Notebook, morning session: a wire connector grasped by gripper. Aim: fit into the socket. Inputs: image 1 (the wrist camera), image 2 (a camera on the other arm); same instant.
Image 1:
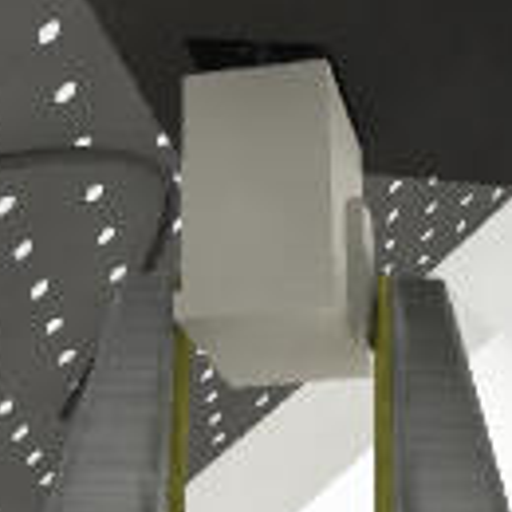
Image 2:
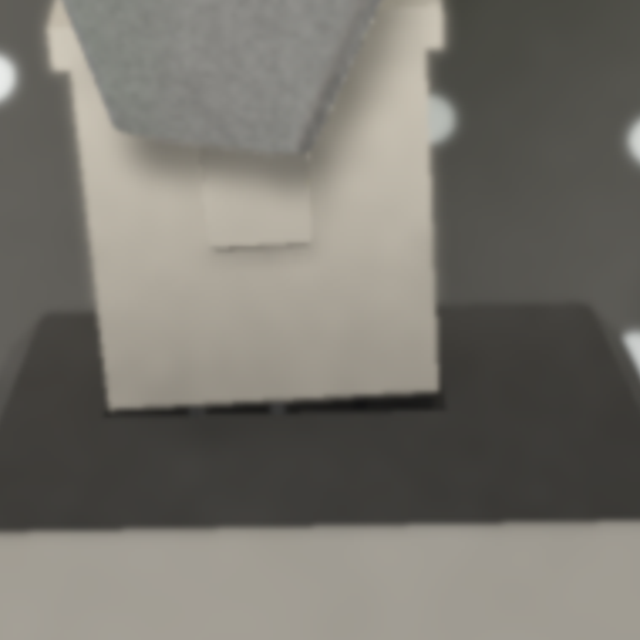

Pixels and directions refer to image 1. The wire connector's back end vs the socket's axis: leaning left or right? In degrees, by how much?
Right, 12 deg

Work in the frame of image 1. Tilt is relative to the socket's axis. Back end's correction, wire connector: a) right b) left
b

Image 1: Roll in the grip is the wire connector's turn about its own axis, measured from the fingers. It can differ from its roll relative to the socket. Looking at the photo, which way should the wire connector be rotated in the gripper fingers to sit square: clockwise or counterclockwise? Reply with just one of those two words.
clockwise

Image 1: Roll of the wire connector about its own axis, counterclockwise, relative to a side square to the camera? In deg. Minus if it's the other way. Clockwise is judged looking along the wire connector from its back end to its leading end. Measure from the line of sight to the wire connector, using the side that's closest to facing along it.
+12

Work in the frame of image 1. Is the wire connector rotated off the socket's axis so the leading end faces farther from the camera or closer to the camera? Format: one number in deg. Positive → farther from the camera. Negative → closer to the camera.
+1
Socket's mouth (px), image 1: (277,95)
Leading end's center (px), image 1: (276,111)
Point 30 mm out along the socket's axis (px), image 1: (195,459)
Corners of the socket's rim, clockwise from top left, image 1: (181,36), (330,45), (364,148), (232,137)
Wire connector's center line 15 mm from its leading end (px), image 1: (279,290)
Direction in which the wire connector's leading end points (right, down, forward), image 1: [0.02, -0.91, 0.41]
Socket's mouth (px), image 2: (276,375)
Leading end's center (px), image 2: (274,348)
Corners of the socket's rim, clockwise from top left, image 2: (122,343), (432,337), (447,410), (103,416)
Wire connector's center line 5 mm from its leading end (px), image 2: (267,258)
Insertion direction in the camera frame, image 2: [0.02, 0.97, 0.25]
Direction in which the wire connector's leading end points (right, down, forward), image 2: [0.06, 0.89, 0.44]
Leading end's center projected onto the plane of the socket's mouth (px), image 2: (274,376)
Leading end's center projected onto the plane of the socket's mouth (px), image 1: (279,95)

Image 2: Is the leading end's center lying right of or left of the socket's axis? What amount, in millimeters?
0 mm
